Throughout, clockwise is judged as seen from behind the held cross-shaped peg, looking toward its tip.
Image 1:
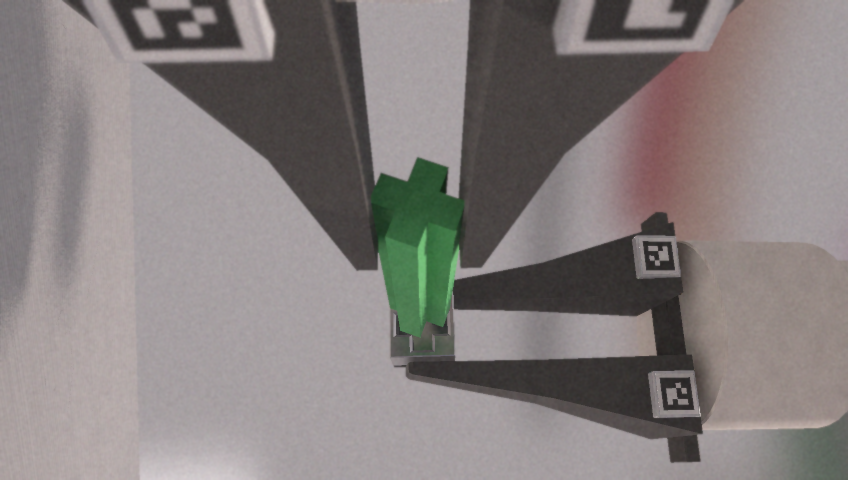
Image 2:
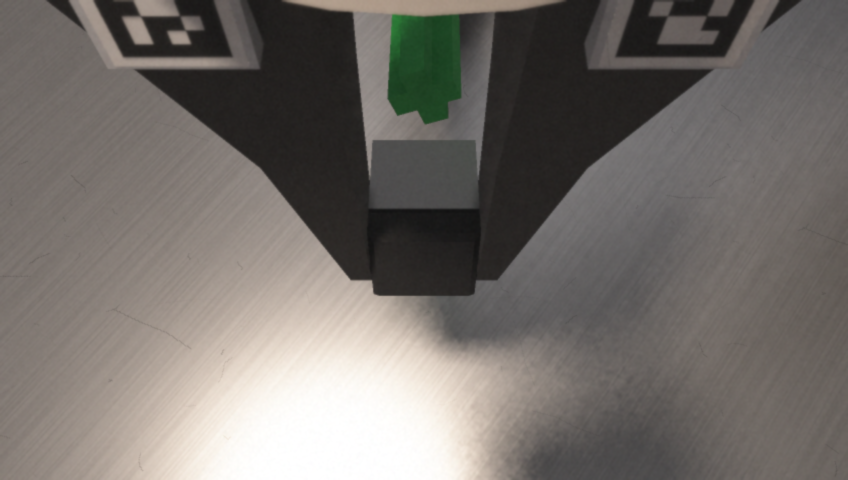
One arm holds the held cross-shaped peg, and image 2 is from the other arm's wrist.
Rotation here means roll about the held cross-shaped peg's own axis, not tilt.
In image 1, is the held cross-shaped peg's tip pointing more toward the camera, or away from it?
Away

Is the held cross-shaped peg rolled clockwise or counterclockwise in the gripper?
Clockwise
